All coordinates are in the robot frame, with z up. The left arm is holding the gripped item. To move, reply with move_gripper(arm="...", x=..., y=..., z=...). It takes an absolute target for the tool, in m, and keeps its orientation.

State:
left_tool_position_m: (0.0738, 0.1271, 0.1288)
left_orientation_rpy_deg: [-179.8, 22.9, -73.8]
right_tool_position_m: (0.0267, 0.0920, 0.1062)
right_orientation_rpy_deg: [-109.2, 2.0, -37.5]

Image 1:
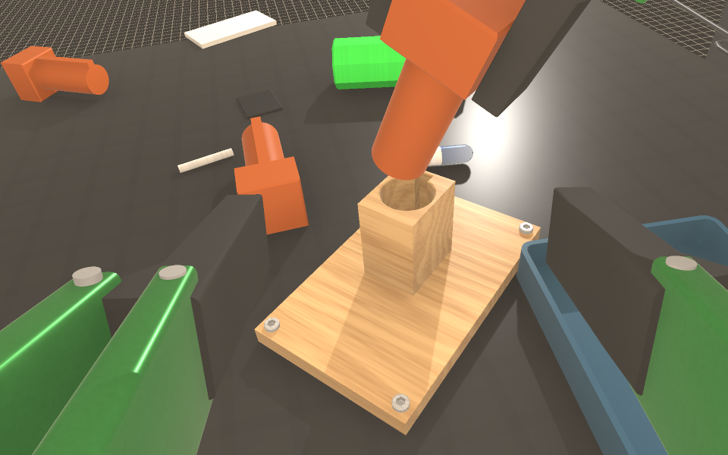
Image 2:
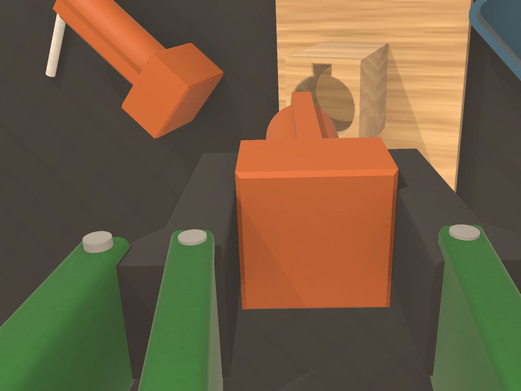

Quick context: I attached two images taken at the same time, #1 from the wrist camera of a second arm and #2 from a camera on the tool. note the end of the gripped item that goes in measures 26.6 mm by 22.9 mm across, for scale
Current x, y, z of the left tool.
(0.0738, 0.1271, 0.1288)
